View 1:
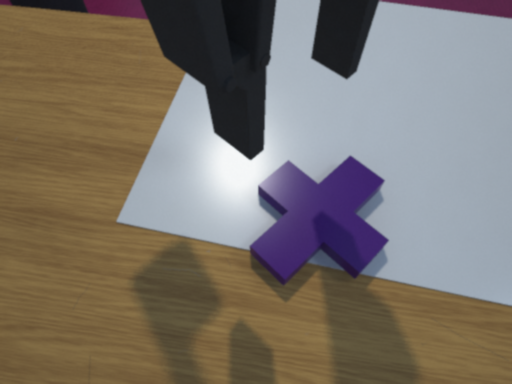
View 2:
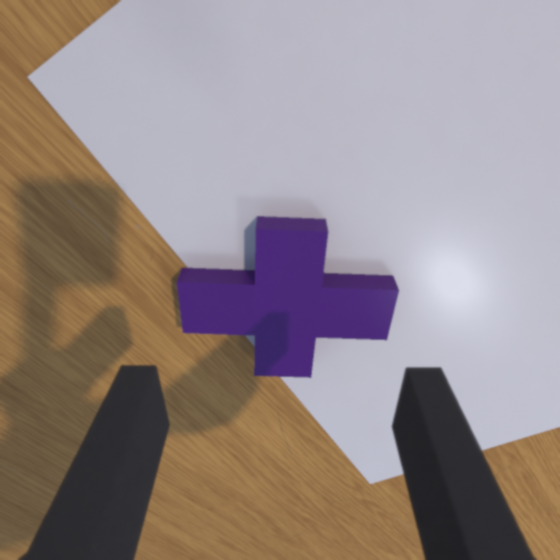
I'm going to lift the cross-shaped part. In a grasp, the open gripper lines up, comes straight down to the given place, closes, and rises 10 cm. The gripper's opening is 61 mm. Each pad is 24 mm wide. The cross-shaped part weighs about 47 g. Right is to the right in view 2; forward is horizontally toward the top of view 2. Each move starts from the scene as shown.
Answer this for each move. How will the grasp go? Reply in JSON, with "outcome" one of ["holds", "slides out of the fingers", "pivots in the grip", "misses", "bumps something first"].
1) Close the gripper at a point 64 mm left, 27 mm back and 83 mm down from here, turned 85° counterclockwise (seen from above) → {"outcome": "misses"}
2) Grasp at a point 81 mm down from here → {"outcome": "holds"}
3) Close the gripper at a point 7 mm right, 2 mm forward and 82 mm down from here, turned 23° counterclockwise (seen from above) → {"outcome": "bumps something first"}
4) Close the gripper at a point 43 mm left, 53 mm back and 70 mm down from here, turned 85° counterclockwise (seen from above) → {"outcome": "misses"}
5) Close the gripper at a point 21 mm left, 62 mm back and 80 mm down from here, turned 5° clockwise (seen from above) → {"outcome": "bumps something first"}
